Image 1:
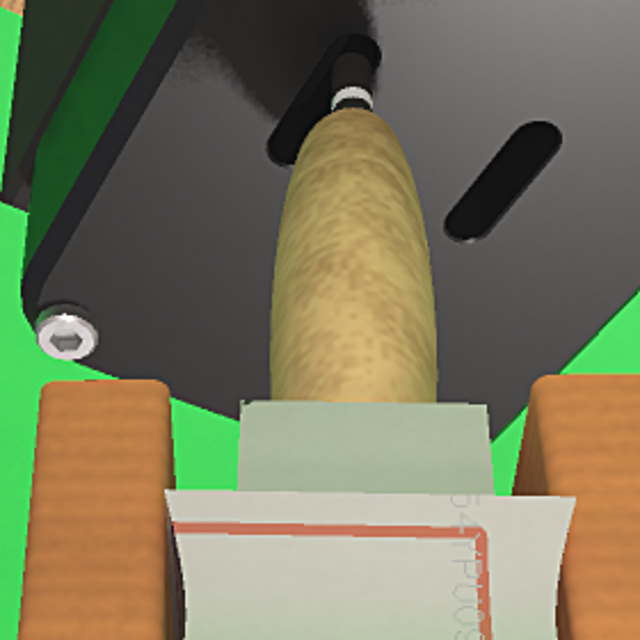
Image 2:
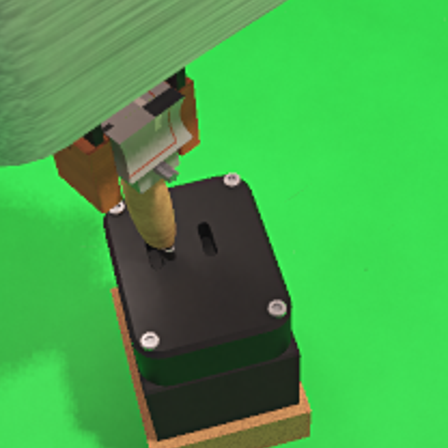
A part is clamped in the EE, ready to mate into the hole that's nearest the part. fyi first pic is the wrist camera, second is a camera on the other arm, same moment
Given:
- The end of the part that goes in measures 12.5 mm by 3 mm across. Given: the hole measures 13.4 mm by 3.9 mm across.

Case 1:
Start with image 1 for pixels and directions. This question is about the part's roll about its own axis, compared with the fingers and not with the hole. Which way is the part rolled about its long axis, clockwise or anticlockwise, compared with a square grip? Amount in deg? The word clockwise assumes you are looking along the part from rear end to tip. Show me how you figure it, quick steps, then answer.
Across its tip, its midline runs from (331, 118) to (367, 119)
Square in the fingers, that would run from (331, 118) to (367, 119)
So it's rolled about 0°
=> 0 deg
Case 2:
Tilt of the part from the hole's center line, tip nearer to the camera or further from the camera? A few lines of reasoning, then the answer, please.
Tip at (349, 118)
50 mm back along its center line: (357, 614)
If it were straight, that would be at (387, 633)
The difference has a component of 20.8 px nearer to the camera
At about 9.65 px/mm, that's 20.8 / 9.65 = 2.2 mm
Its rear end leans asin(2.2 / 50) = 3° that way, so its tip points further from the camera
=> Further
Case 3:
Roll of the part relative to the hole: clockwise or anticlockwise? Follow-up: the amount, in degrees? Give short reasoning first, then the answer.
Across its tip, its midline runs from (331, 118) to (367, 119)
Matched to the hole, that would run from (333, 111) to (364, 126)
So it's rolled about 29° anticlockwise
=> Anticlockwise, 29 deg
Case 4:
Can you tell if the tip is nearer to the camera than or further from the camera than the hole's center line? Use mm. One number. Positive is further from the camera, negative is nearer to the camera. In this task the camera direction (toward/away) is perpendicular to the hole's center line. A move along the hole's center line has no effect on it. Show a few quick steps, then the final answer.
Image 1: tip at (349, 118), hole at (322, 103)
Image 2: tip at (161, 249), hole at (154, 252)
Let g be the gap along the axis, d the offset away from image 1's camera, and s the offset to the right in image 1
s ≈ 2.0 mm
In image 1 it looks 1.3 mm out along the axis: 0.6 g + 0.8 d - 0.01 s = 1.3
In image 2 it looks 0.4 mm out along the axis: 0.59 g - 0.65 d + 0.49 s = 0.4
Solving: g = 0.5 mm, d = 1.3 mm
=> +1.3
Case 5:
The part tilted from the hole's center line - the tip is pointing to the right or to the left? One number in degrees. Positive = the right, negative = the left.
+2
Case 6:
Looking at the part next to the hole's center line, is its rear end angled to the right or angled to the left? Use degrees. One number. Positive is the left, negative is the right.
+2
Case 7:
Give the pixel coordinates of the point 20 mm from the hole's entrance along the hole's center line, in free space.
(332, 277)
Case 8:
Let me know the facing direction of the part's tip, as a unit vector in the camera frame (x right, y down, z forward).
[0.03, -0.77, 0.64]
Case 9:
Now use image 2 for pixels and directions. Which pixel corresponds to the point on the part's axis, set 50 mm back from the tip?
(131, 142)
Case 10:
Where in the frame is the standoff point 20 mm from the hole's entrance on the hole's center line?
(146, 213)
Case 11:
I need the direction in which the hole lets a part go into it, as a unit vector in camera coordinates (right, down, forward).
[0.01, 0.50, 0.86]
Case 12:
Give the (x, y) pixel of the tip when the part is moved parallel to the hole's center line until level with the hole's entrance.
(161, 250)
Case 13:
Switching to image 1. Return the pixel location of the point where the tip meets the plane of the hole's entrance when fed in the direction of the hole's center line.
(348, 115)
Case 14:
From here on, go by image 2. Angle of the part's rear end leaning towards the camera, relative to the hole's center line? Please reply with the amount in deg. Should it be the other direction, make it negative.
-1
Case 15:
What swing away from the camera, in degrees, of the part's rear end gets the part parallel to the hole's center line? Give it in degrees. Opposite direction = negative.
-1
